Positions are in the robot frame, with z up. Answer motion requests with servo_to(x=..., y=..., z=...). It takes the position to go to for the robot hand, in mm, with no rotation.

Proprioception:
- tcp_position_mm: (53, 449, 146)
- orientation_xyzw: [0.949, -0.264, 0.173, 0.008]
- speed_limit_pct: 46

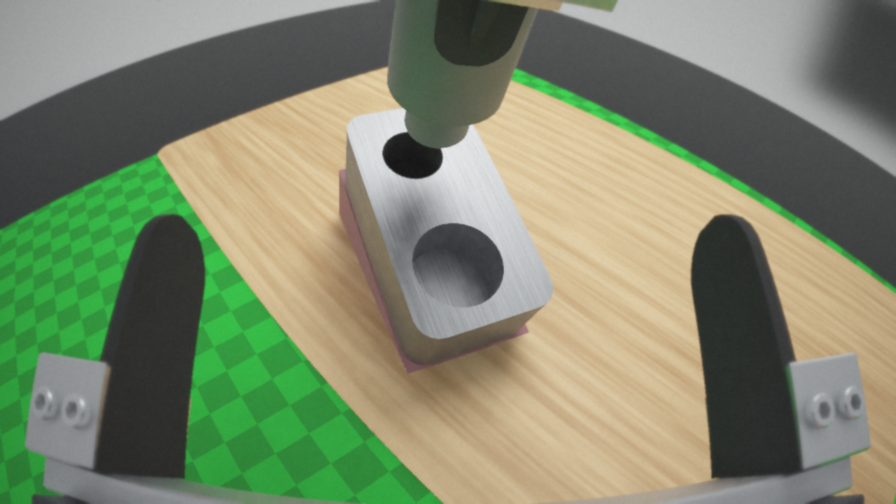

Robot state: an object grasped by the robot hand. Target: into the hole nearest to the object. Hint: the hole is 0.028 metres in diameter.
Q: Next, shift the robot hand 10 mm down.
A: servo_to(x=53, y=449, z=136)
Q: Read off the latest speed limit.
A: 46%
